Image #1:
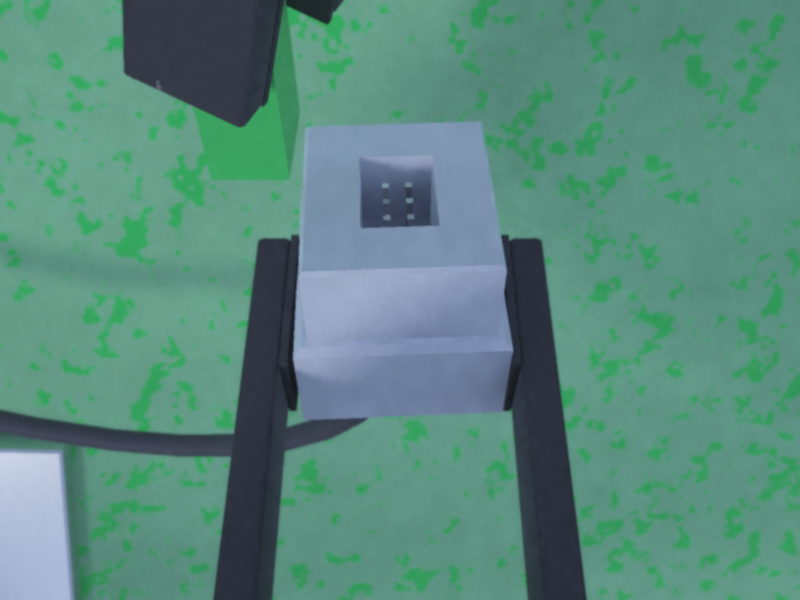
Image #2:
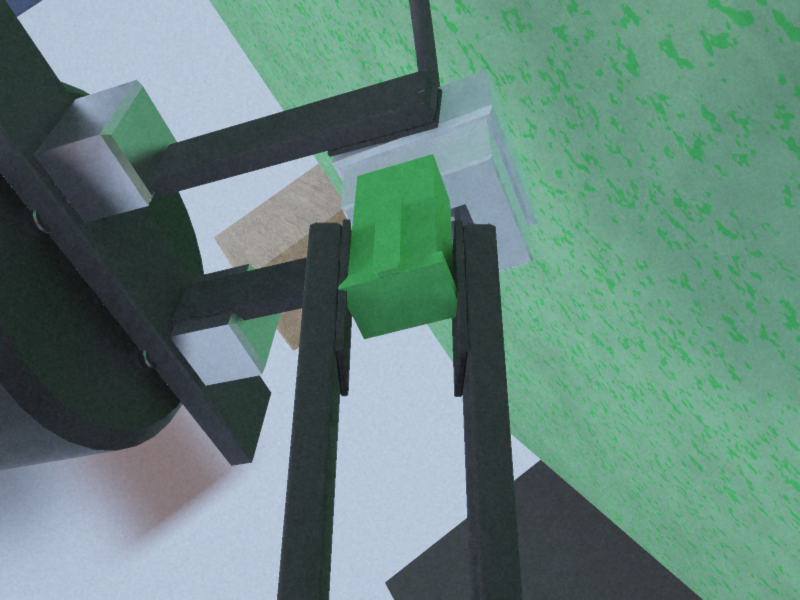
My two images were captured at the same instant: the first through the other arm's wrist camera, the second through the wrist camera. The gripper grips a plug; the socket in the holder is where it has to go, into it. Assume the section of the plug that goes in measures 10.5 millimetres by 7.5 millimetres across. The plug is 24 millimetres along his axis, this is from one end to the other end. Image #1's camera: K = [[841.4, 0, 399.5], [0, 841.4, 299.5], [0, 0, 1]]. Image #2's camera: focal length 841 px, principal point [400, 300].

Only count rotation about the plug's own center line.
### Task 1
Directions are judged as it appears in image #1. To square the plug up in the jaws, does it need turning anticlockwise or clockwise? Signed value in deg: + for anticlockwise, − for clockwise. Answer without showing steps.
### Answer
-19.4

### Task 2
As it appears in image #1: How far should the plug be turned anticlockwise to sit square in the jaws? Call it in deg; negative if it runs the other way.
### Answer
-19.4

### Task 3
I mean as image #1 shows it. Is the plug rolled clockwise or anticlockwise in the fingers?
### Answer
Anticlockwise

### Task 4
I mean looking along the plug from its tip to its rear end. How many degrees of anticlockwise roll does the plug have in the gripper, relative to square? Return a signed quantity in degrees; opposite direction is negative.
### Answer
-19.4
